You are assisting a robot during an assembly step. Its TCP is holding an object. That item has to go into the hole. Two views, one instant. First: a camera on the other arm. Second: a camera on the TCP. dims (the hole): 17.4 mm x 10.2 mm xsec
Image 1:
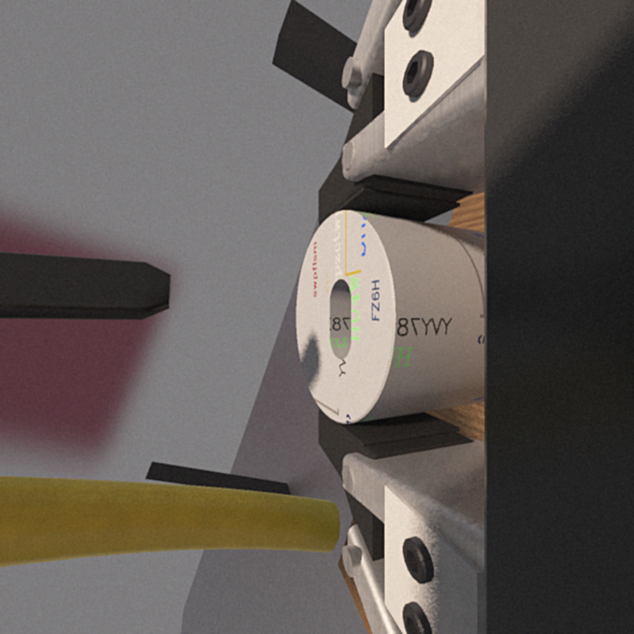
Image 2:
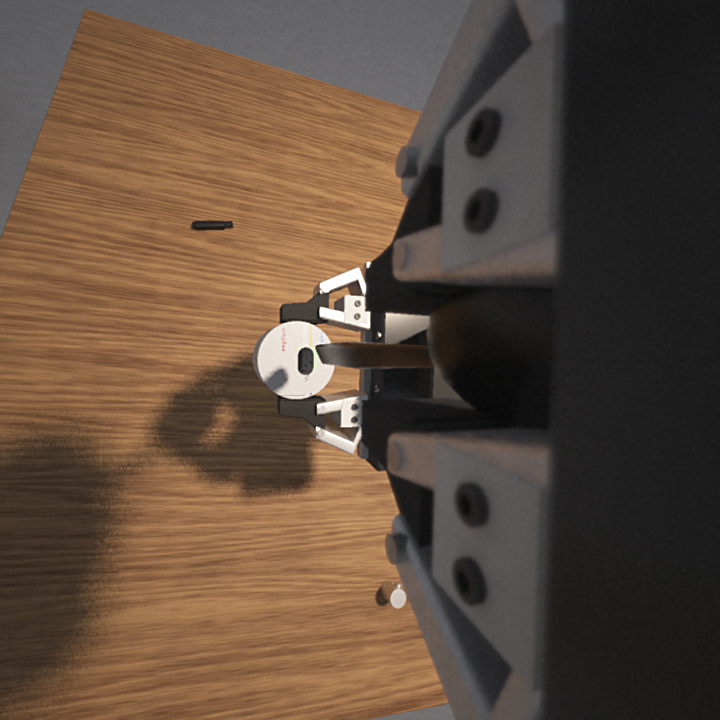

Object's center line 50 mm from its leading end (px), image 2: (348, 354)
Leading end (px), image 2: (319, 354)

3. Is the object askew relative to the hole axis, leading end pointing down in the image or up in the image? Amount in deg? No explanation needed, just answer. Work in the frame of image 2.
Down, 1°

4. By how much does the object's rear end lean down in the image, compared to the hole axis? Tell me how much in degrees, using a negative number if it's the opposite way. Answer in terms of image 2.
-1

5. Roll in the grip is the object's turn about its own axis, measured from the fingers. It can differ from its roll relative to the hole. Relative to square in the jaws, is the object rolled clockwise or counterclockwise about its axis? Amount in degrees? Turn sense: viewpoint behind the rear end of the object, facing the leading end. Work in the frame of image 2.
Counterclockwise, 26°
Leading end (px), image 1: (170, 291)

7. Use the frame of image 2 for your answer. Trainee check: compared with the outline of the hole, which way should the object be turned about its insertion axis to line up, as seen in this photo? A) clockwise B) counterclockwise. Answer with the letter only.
A

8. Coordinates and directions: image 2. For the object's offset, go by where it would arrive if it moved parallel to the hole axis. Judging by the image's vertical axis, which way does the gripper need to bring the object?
Down
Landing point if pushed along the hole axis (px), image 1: (339, 296)
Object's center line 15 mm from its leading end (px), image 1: (64, 286)
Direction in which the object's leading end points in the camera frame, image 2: [-0.33, -0.02, 0.94]
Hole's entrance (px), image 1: (339, 319)
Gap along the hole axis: 0.033 m
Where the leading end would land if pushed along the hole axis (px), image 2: (305, 353)
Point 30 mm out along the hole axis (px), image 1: (190, 319)
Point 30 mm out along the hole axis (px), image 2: (317, 363)

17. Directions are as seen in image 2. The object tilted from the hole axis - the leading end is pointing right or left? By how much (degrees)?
Right, 2°
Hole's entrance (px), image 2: (305, 361)

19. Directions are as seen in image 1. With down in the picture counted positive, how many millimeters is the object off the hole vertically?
-5 mm

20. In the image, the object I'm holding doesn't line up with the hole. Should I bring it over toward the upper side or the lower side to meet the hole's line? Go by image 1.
lower
